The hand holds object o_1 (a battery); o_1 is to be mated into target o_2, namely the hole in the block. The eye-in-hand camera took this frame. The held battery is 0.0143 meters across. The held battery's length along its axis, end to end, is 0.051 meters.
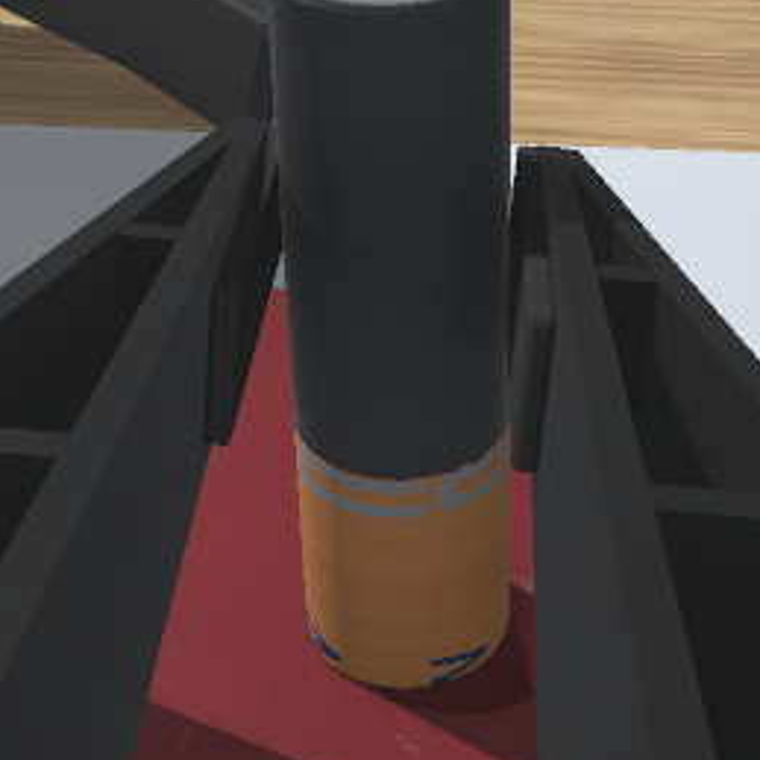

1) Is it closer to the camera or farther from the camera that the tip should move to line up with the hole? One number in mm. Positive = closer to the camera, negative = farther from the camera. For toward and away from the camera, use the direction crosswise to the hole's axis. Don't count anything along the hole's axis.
0

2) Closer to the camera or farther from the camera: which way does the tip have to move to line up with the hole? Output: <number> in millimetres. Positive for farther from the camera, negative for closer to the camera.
0

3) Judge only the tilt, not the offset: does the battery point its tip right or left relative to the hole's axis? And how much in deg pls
3 deg right

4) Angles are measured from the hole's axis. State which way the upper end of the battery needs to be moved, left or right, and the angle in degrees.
Right, 3 degrees

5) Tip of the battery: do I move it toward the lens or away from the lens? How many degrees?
Toward the lens, 5°

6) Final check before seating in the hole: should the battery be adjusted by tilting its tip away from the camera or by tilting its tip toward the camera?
It should be adjusted by tilting its tip 5° toward the camera.
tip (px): [408, 617]
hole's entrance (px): [455, 631]
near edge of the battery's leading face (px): [403, 691]
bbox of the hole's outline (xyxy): [344, 563, 566, 707]
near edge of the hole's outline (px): [452, 707]
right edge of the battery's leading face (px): [508, 618]
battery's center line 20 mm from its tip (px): [401, 384]
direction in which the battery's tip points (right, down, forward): [0.01, 0.89, 0.45]

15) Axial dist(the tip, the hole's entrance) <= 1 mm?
yes
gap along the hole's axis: 1 mm
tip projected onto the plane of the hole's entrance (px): [407, 626]
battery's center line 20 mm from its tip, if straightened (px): [420, 371]
